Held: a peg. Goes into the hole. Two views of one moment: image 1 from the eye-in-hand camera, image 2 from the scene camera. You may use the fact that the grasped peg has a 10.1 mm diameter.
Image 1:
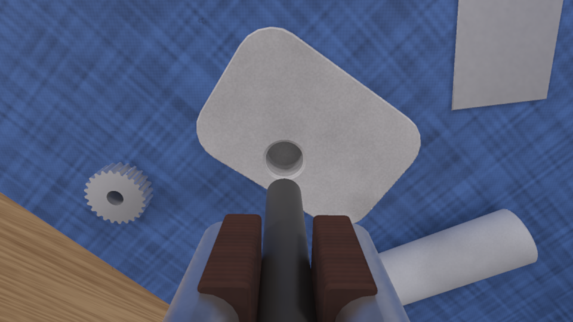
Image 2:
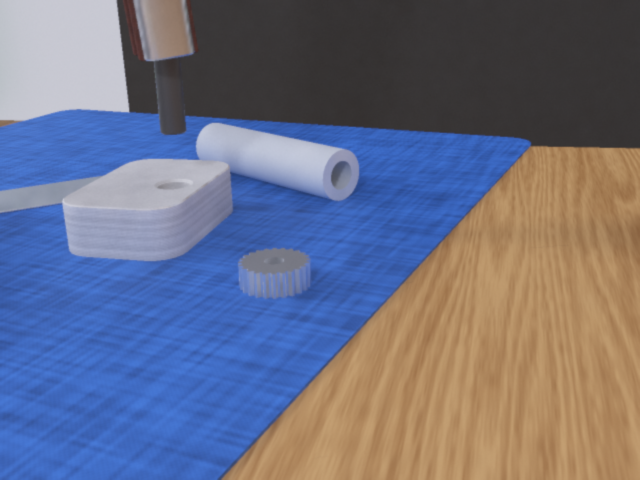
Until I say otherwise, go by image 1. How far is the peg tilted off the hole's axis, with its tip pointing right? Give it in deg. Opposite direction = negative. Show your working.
Tip at (283, 192)
30 mm back along its center line: (285, 260)
If it were straight, that would be at (282, 259)
The difference has a component of 2.9 px right
At about 4.77 px/mm, that's 2.9 / 4.77 = 0.6 mm
Its back end leans asin(0.6 / 30) = 1° that way, so its tip points left
Final answer: -1

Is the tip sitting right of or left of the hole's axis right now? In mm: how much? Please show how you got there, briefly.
Tip at (283, 192), hole at (284, 160)
Gap along the axis ≈ 20.6 mm
Pushed straight in, it lands at (284, 165)
Its miss has a component of 0.1 px left
Scale that way ≈ 2.86 px/mm
Offset = 0.1 / 2.86 = 0.0 mm
Final answer: 0.0 mm

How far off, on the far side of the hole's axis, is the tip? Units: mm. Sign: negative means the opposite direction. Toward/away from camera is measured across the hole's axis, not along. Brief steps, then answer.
Image 1: tip at (283, 192), hole at (284, 160)
Image 2: tip at (173, 132), hole at (173, 184)
Let g be the gap along the axis, d the offset away from image 1's camera, and s the offset to the right in image 1
s ≈ 0.0 mm
In image 1 it looks 9.5 mm out along the axis: 0.38 g + 0.93 d = 9.5
In image 2 it looks 19.9 mm out along the axis: 0.96 g + 0.03 d + 0.27 s = 19.9
Solving: g = 20.7 mm, d = 1.8 mm
Final answer: 1.8

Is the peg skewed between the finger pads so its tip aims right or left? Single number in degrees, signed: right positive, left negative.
-1
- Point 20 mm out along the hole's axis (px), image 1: (284, 186)
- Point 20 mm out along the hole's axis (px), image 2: (168, 134)
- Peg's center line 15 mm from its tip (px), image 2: (170, 94)
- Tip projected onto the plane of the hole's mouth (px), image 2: (178, 183)
